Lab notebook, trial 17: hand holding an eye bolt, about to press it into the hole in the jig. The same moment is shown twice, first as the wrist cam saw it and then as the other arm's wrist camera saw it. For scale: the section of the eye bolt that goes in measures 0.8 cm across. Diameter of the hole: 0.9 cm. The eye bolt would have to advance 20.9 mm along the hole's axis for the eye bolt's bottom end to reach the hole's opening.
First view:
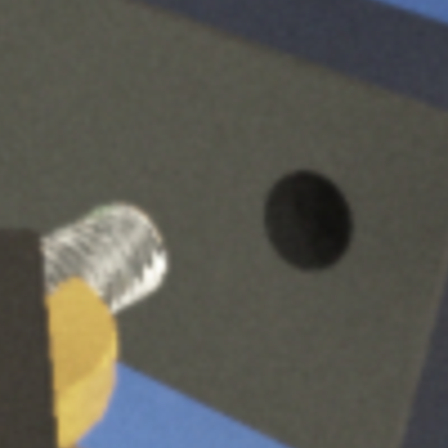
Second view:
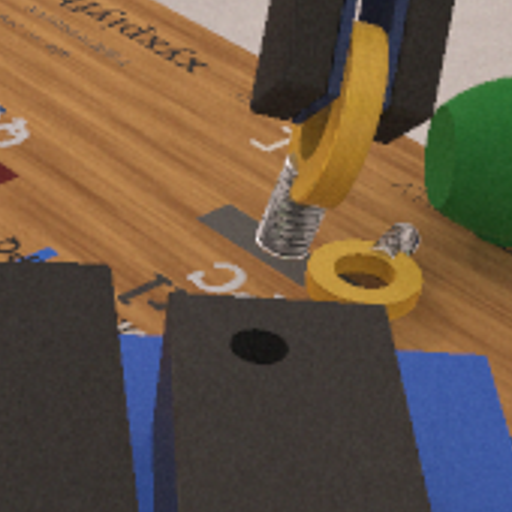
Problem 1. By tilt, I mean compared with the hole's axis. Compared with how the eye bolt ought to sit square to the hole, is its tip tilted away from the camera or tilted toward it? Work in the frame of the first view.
Toward it

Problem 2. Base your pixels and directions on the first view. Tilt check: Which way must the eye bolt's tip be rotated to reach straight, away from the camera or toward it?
The tip must be rotated 6.9° away from the camera.

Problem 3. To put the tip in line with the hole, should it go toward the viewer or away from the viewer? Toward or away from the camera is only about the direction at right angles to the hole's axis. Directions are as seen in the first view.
Toward

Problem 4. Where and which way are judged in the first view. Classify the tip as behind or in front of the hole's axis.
Behind

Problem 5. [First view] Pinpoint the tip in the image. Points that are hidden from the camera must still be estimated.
(129, 247)

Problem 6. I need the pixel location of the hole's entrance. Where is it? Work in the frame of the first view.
(307, 221)

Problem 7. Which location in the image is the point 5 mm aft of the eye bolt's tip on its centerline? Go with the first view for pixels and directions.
(90, 269)

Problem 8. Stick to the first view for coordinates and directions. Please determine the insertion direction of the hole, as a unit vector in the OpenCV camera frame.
[0.66, -0.18, 0.73]

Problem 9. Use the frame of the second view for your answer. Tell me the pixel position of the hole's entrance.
(259, 346)

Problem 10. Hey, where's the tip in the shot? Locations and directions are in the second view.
(280, 245)

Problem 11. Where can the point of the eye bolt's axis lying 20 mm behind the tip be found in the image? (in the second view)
(331, 123)

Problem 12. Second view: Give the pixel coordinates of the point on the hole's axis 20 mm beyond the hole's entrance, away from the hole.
(277, 235)

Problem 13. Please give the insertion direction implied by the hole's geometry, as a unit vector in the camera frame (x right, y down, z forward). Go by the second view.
[-0.04, 0.76, 0.65]

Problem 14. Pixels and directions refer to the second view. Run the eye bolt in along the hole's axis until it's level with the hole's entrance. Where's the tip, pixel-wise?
(260, 362)

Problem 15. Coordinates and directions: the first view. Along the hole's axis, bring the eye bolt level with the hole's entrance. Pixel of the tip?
(269, 204)
